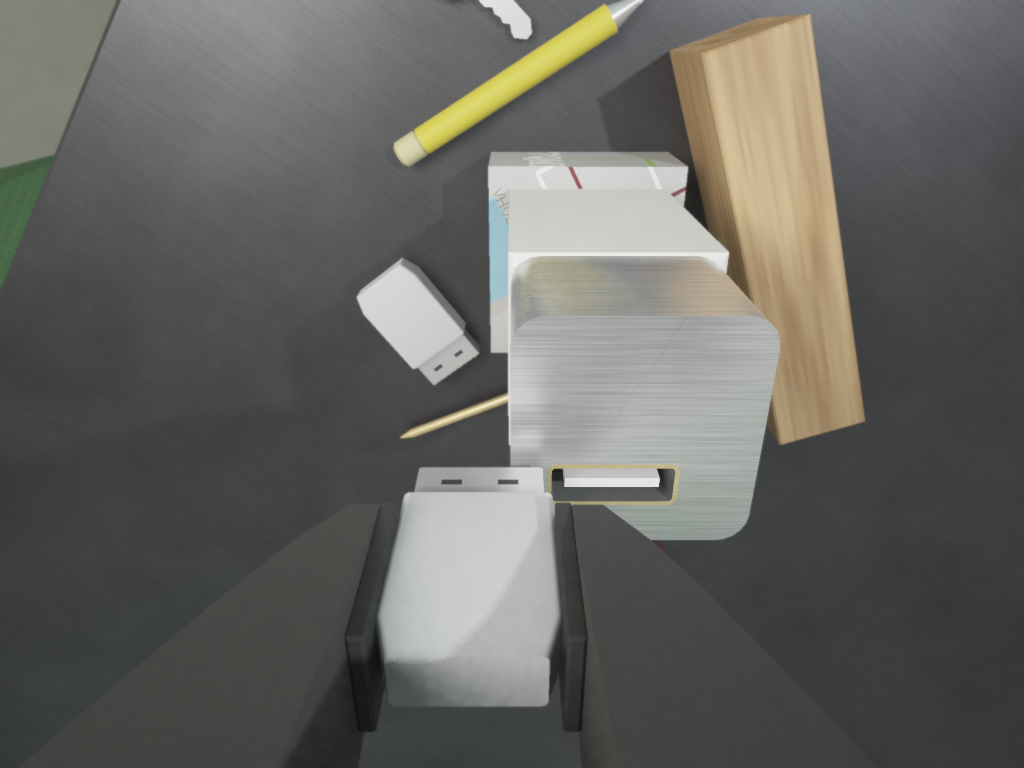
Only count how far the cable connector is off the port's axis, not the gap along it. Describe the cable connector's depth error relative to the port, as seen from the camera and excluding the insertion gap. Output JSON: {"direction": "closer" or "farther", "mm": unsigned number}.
{"direction": "closer", "mm": 4.7}

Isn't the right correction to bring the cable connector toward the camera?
No

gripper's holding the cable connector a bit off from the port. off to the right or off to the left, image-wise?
to the left
